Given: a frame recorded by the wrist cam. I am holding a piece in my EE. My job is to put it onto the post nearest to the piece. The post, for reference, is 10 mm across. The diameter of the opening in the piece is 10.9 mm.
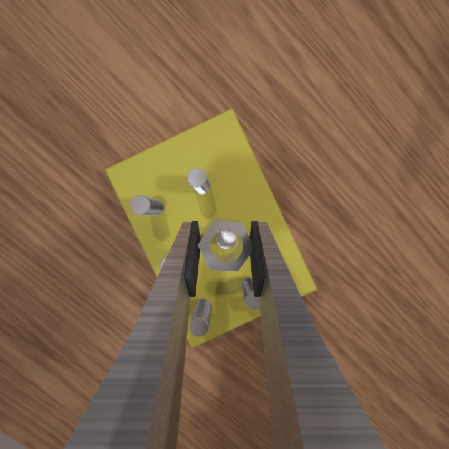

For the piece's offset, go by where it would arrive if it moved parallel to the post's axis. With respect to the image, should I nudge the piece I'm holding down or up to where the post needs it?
down

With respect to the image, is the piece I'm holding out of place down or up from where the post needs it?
up

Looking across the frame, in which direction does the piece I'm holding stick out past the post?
To the left.

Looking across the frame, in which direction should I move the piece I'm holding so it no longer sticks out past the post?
To the right.

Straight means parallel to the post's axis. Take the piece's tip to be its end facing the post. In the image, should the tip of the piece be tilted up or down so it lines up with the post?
down

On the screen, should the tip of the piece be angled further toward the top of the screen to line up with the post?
No

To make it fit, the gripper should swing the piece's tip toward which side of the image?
Right

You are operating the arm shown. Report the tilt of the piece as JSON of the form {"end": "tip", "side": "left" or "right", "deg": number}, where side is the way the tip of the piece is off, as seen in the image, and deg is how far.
{"end": "tip", "side": "left", "deg": 6.8}
